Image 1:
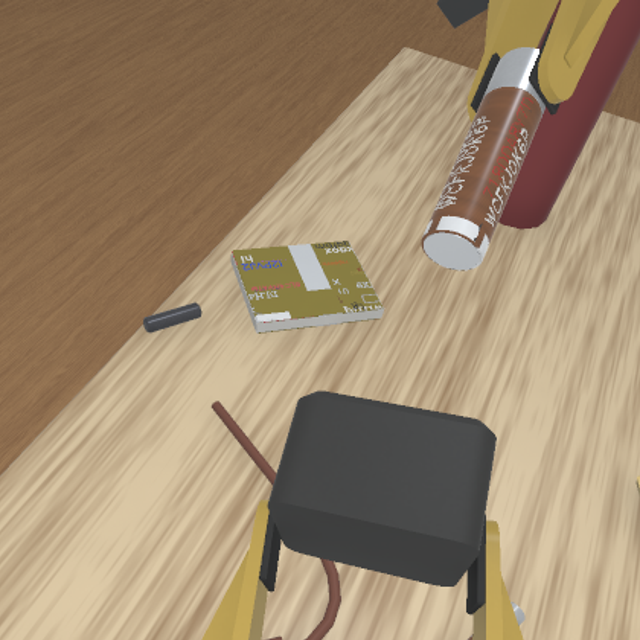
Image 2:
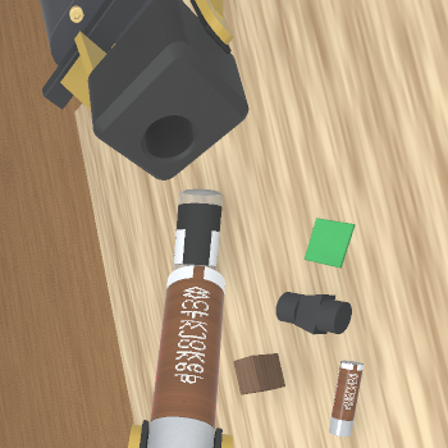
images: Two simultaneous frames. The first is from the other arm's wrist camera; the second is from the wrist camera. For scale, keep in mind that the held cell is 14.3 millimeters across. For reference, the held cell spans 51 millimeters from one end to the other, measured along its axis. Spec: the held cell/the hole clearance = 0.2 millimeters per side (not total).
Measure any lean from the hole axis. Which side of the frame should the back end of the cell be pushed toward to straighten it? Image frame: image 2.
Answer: Right
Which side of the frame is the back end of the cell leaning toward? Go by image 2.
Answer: Left
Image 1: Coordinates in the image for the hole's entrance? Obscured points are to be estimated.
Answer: [409, 448]
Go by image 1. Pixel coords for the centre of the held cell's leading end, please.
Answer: [450, 252]
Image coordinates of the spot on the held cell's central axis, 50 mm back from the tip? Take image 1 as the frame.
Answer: [526, 73]
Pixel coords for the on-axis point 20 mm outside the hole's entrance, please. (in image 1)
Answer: [427, 361]
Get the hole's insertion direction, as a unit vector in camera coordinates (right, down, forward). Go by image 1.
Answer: [-0.26, 0.90, -0.35]
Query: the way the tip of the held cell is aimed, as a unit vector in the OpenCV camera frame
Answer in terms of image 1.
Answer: [-0.40, 0.90, -0.16]
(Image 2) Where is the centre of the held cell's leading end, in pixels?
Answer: [196, 281]
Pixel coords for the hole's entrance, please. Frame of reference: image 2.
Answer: [169, 140]
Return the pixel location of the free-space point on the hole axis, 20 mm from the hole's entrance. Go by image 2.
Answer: [179, 193]
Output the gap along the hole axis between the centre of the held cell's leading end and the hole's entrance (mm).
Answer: 48.9 mm
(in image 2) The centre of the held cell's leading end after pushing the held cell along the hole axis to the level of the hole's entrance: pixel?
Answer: [169, 140]
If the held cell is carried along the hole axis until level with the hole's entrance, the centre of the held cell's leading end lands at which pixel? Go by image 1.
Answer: [409, 448]
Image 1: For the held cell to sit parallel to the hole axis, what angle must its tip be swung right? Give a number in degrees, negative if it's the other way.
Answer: 10
